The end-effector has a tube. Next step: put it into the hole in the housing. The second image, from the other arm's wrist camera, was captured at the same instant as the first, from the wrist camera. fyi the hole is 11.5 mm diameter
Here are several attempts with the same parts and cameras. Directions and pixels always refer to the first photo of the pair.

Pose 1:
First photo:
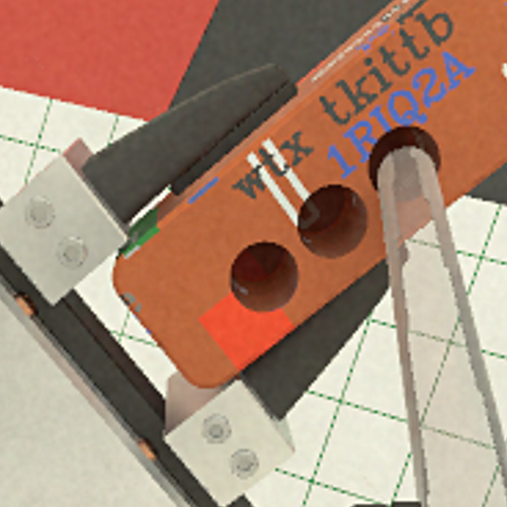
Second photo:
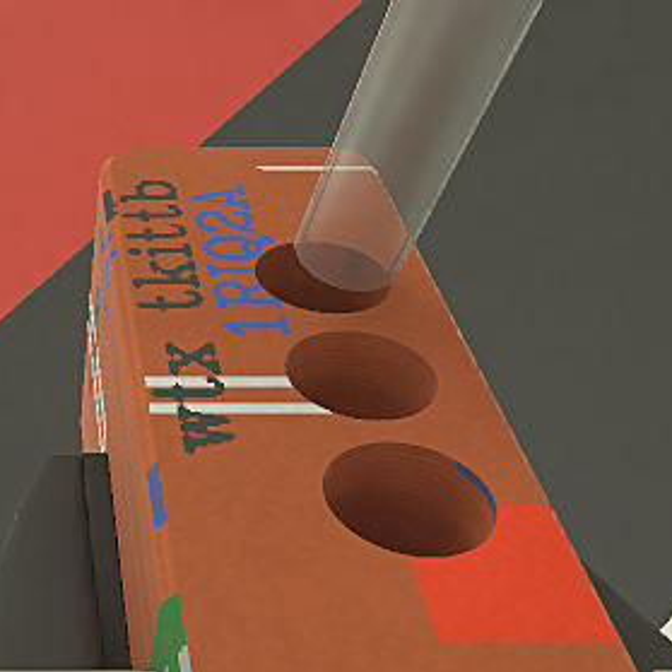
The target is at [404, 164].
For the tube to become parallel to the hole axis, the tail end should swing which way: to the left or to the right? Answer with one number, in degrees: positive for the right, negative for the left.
5.3
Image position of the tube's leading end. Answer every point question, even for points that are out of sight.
[406, 176]
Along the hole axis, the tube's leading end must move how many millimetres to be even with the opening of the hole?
2.7 mm

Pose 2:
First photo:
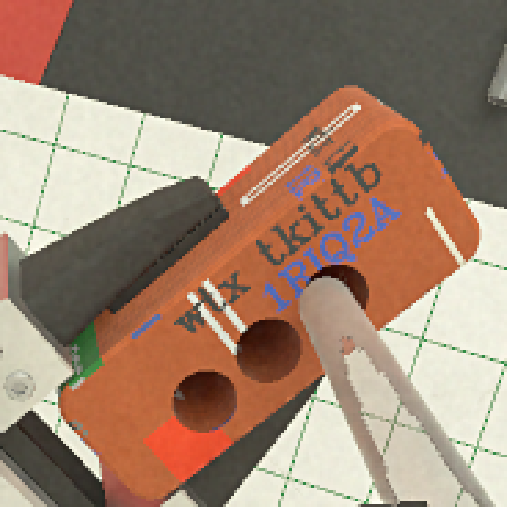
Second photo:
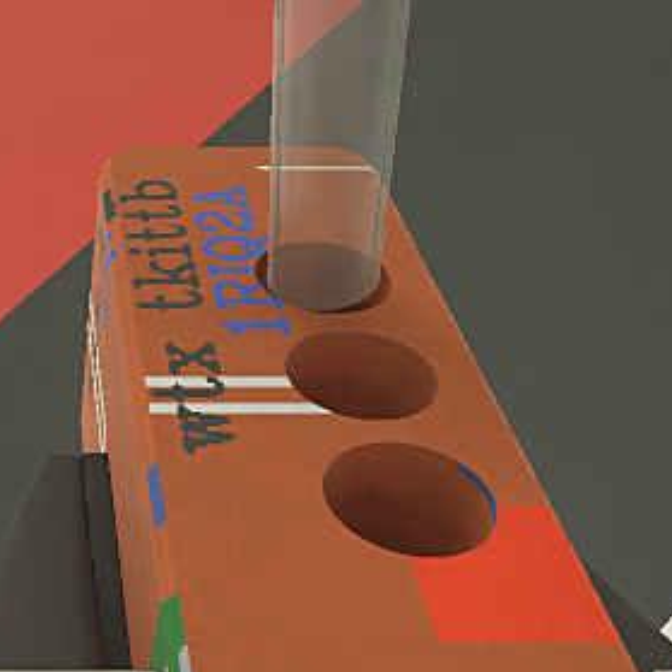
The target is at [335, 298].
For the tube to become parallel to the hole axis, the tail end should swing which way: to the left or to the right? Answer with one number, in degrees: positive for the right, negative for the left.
7.0
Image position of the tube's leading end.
[325, 304]
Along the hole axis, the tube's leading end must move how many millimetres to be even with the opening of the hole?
0.9 mm

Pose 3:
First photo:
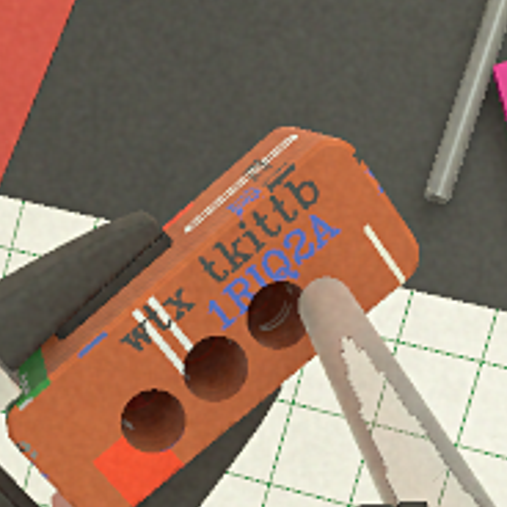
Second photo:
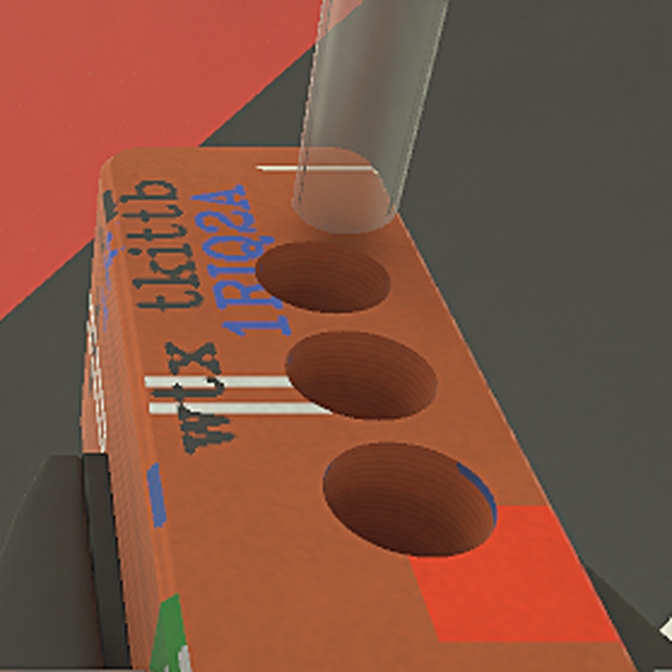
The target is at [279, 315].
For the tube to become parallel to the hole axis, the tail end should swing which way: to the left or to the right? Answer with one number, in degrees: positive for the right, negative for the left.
8.9
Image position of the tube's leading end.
[325, 304]
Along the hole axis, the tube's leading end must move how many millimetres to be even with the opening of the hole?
3.1 mm
